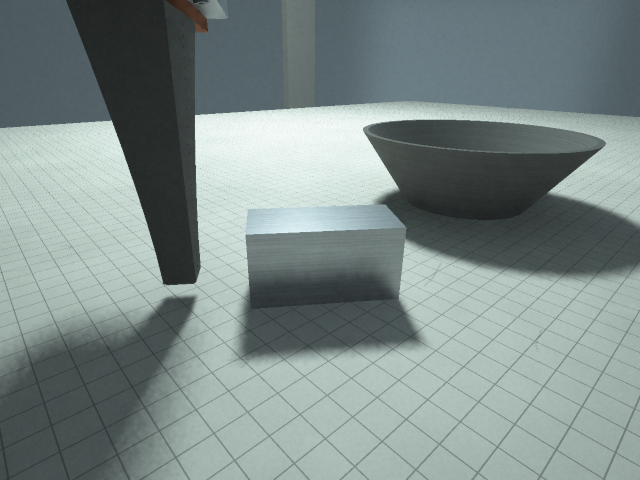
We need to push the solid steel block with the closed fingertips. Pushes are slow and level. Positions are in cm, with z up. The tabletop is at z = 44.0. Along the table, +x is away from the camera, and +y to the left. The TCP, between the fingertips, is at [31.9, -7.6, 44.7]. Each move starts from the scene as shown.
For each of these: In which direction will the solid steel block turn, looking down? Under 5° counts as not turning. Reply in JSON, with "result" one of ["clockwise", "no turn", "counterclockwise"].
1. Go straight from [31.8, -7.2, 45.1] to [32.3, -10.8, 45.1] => {"result": "no turn"}
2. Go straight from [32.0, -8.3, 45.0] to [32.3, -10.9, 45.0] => {"result": "no turn"}
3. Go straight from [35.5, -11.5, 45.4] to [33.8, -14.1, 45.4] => {"result": "clockwise"}
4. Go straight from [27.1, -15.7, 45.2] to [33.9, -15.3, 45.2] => {"result": "counterclockwise"}
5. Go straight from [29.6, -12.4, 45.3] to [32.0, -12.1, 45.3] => {"result": "clockwise"}
